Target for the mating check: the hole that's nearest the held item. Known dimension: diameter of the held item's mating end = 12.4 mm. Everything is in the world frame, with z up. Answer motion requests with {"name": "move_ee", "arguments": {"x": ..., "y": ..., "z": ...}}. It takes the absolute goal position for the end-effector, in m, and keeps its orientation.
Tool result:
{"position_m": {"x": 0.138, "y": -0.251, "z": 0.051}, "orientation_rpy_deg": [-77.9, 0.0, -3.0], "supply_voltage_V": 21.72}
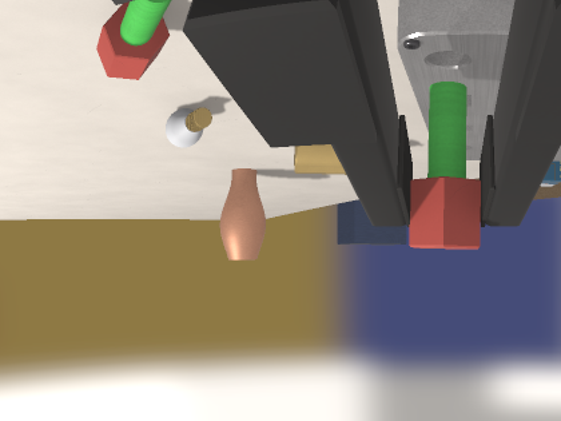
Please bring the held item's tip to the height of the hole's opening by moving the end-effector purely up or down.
{"name": "move_ee", "arguments": {"x": 0.138, "y": -0.251, "z": 0.041}}

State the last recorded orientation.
[-77.9, 0.0, -3.0]

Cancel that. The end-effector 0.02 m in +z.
{"name": "move_ee", "arguments": {"x": 0.138, "y": -0.251, "z": 0.071}}
